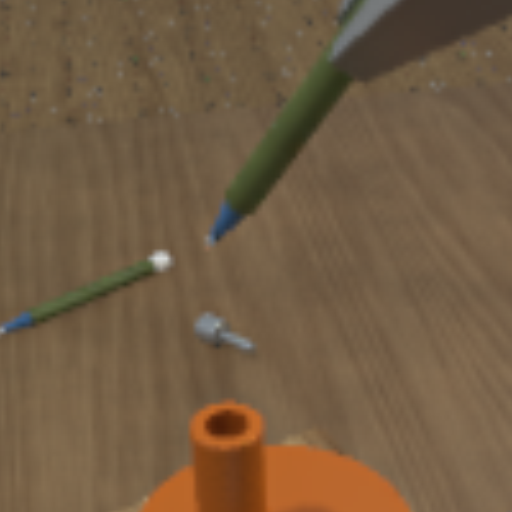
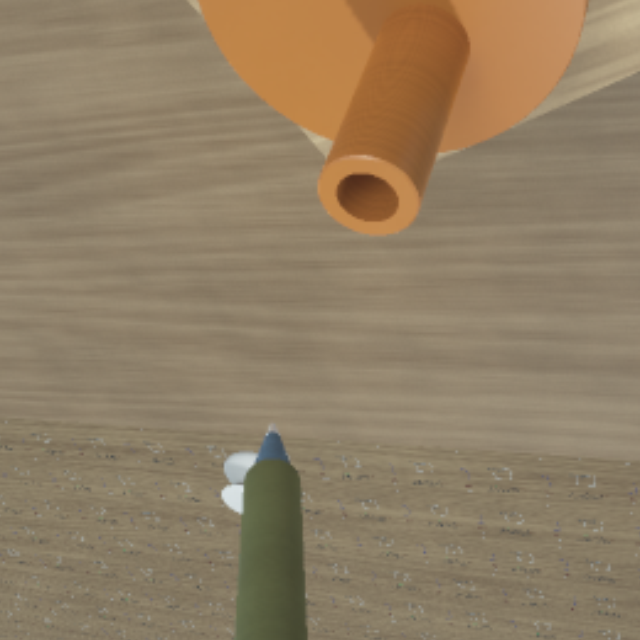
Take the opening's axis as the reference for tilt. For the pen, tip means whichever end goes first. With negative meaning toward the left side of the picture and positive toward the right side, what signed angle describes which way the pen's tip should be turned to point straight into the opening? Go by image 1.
+26°
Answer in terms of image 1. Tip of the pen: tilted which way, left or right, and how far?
26° to the left
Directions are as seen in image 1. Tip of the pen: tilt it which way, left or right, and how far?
26° to the right
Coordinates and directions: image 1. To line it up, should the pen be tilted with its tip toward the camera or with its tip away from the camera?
Tilt it 24° with its tip toward the camera.
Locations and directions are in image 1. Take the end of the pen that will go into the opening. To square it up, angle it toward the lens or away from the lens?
Toward the lens
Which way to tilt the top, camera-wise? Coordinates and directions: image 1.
Away from the camera.
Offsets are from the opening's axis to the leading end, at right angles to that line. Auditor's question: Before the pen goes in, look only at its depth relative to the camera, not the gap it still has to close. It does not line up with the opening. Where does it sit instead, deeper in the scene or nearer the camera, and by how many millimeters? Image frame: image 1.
Deeper in the scene, 2.5 mm
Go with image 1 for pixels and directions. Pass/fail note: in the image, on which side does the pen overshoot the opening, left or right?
Left
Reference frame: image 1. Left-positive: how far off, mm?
2.0 mm
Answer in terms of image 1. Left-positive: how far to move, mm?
-2.0 mm
